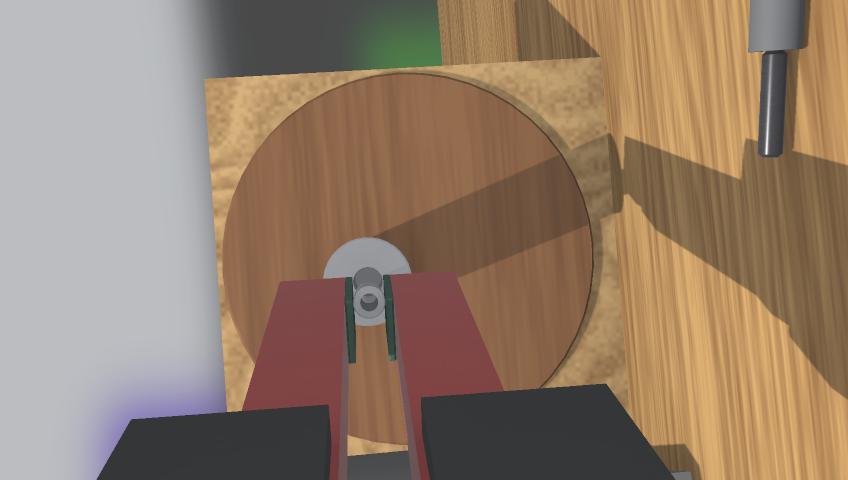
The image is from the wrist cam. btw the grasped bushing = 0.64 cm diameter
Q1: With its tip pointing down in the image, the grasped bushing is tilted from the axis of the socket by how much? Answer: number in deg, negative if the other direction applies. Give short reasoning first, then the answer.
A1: Tip at [368, 295]
20 mm back along its center line: [369, 300]
If it were straight, that would be at [368, 300]
The difference has a component of 0.2 px up in the image
At about 4.92 px/mm, that's 0.2 / 4.92 = 0.0 mm
Its rear end leans asin(0.0 / 20) = 0° that way
Final answer: 0
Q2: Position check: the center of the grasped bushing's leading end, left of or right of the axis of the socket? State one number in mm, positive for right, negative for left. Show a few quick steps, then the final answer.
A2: Tip at [368, 295], socket at [367, 281]
Gap along the axis ≈ 1.0 mm
Pushed straight in, it lands at [368, 295]
Its miss has a component of 1.0 px right
Scale that way ≈ 4.31 px/mm
Offset = 1.0 / 4.31 = 0.2 mm
Final answer: 0.2
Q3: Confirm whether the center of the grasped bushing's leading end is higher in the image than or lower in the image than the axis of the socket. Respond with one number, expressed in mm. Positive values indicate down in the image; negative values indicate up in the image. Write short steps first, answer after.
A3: Tip at [368, 295], socket at [367, 281]
Gap along the axis ≈ 1.0 mm
Pushed straight in, it lands at [368, 295]
Its miss has a component of 13.8 px down in the image
Scale that way ≈ 4.3 px/mm
Offset = 13.8 / 4.3 = 3.2 mm
Final answer: 3.2
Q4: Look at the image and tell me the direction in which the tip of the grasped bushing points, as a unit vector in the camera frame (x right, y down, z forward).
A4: [-0.08, 0.03, 1.00]
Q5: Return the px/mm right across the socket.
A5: 4.3
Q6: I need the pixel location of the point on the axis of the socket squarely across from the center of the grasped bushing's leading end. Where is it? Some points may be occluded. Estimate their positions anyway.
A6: [367, 281]
